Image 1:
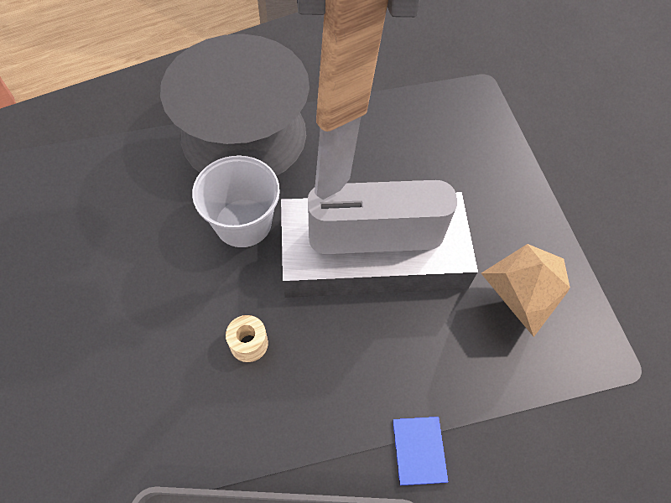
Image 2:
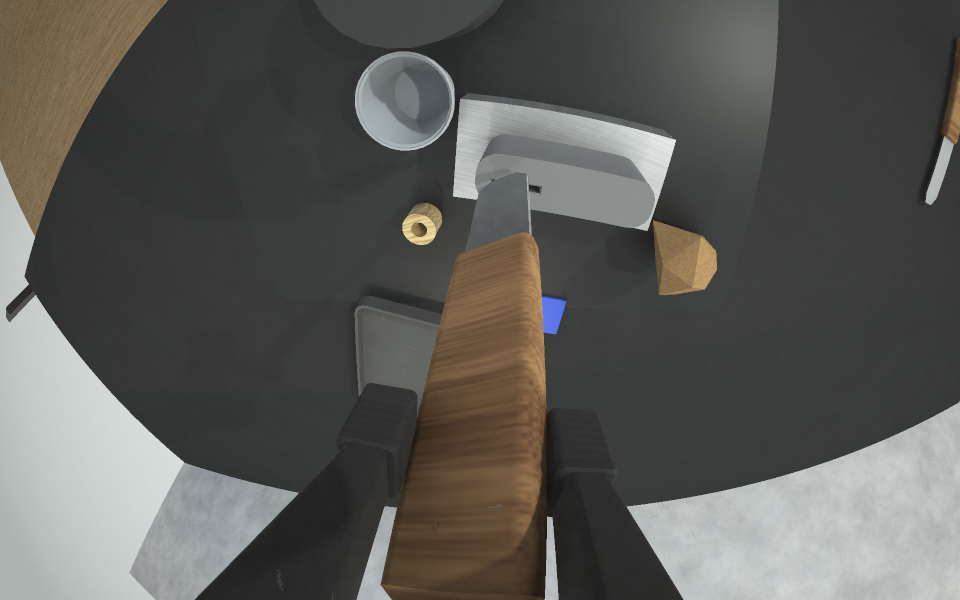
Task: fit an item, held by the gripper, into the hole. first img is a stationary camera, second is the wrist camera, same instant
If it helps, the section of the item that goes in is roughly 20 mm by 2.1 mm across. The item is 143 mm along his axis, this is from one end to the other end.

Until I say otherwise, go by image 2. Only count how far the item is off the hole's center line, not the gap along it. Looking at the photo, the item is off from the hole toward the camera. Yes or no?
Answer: Yes

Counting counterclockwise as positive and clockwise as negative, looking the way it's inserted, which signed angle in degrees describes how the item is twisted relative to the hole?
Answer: 30.5°

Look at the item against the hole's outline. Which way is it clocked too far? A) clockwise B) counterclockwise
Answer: B

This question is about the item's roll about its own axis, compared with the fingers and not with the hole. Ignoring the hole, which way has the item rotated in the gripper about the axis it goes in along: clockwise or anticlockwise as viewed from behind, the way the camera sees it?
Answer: anticlockwise

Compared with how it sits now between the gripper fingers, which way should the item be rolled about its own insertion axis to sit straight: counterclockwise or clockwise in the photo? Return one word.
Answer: clockwise

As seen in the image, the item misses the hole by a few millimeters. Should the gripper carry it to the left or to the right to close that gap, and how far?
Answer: To the right, 5 mm

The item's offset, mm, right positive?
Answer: -5 mm

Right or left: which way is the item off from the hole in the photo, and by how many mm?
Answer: Left, 5 mm

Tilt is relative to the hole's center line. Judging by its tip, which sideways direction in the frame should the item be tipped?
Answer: Right

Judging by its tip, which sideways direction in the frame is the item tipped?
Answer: Left

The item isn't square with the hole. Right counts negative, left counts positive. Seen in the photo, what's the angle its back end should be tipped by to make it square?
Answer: 3.2°
